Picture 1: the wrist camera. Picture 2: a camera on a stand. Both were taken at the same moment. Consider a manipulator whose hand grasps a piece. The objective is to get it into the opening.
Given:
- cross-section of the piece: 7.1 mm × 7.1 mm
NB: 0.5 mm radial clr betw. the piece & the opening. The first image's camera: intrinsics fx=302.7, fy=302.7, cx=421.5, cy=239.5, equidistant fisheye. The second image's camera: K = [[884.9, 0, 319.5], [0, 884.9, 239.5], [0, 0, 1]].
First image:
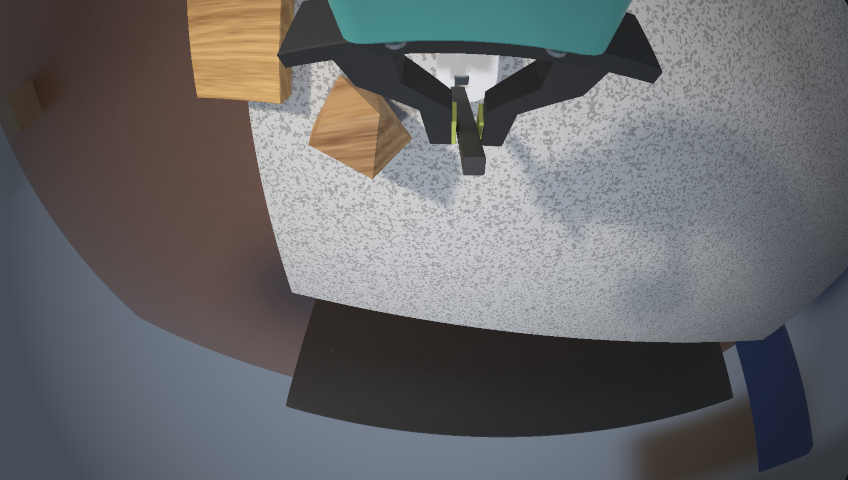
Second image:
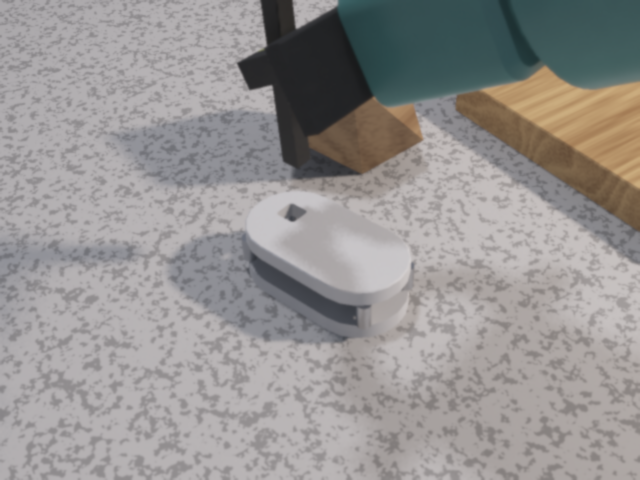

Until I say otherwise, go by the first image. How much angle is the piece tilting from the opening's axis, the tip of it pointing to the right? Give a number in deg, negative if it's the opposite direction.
-4.7

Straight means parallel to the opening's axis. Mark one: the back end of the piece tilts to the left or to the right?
right

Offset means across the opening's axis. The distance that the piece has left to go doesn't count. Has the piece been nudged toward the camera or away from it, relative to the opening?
Toward it

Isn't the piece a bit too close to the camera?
Yes

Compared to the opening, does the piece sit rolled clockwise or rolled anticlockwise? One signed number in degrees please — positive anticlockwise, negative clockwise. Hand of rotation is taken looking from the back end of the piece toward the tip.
0.0
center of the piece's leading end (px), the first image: (457, 92)
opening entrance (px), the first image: (461, 81)
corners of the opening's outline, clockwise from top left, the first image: (454, 74), (469, 75), (468, 88), (454, 87)
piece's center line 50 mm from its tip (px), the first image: (469, 141)
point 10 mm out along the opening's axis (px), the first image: (462, 87)
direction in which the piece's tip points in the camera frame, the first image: [0.01, -0.75, 0.66]
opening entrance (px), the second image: (291, 212)
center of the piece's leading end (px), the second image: (296, 159)
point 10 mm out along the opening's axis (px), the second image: (290, 189)
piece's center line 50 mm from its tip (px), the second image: (280, 28)
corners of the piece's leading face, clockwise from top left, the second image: (281, 161), (295, 150), (311, 157), (297, 169)
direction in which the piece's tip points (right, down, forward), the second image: [0.08, 0.71, 0.70]
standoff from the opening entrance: 21.8 mm
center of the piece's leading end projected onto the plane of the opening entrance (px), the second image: (299, 210)
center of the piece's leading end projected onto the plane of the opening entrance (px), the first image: (457, 79)

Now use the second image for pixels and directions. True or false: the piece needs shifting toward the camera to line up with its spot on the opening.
True

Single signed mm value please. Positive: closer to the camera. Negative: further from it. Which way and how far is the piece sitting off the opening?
-1.1
